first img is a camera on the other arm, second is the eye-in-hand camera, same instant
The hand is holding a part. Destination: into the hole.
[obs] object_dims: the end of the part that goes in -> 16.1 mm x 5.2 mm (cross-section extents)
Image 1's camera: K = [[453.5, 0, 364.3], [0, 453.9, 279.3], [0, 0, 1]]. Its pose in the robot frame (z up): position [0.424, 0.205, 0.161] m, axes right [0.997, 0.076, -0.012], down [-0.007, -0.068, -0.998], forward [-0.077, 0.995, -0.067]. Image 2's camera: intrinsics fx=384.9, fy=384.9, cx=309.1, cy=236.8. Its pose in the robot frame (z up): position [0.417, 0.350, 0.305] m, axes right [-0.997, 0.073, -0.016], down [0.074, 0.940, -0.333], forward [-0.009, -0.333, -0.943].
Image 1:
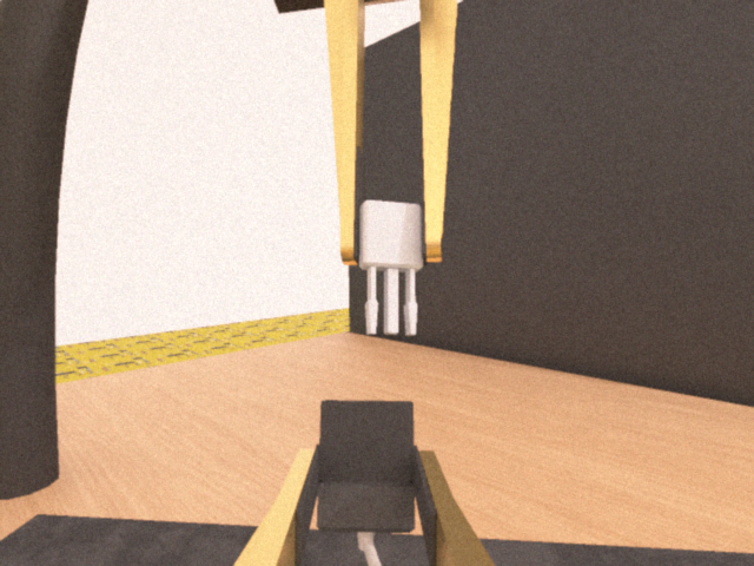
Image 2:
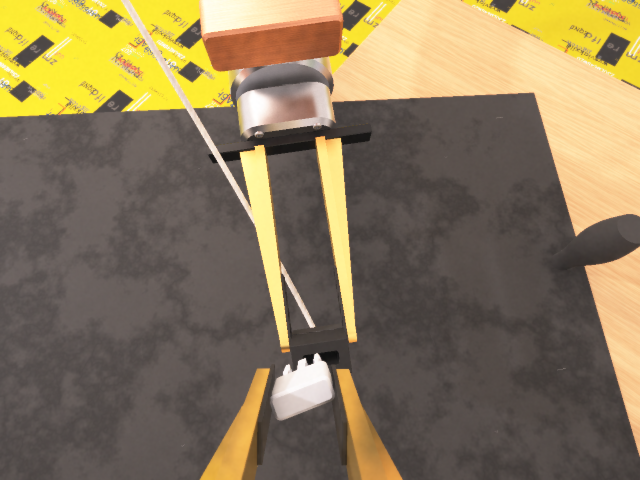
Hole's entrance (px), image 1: (367, 400)
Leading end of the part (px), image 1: (391, 334)
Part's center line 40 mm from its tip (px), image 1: (390, 213)
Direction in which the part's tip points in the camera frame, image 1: [-0.01, 0.98, -0.19]
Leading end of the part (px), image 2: (304, 365)
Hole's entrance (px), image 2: (321, 359)
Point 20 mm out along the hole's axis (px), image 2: (323, 373)
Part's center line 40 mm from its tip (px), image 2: (302, 396)
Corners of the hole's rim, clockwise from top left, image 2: (302, 355), (338, 350), (340, 363), (304, 369)
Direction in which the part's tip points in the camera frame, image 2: [0.00, 0.08, 1.00]
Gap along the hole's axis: 20.3 mm
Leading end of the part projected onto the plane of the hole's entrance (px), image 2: (304, 351)
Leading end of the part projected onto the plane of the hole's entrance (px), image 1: (391, 401)
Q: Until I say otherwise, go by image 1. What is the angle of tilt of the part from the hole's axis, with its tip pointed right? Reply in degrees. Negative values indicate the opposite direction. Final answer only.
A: 0
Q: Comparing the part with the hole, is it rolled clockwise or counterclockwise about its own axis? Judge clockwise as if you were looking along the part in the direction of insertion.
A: Counterclockwise
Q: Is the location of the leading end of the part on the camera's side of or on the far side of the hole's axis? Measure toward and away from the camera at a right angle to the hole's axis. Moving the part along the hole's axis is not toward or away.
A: Camera's side
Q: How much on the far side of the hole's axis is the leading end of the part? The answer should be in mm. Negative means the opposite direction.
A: -4.6
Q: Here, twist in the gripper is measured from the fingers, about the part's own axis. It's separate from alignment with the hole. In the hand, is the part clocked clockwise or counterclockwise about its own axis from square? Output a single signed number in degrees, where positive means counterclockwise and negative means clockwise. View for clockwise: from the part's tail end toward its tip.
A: 22
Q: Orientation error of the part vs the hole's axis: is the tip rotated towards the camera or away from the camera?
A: Away
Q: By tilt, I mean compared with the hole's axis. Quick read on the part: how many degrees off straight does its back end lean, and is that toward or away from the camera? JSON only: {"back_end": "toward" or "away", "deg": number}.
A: {"back_end": "toward", "deg": 4}
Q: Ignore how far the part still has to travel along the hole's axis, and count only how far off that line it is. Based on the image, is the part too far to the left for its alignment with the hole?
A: No
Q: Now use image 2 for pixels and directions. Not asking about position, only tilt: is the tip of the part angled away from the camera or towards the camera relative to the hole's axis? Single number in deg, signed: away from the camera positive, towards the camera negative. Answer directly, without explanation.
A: 4
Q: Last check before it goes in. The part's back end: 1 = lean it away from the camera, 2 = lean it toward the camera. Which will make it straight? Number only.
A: 1
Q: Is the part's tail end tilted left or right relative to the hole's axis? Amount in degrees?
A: 0 degrees
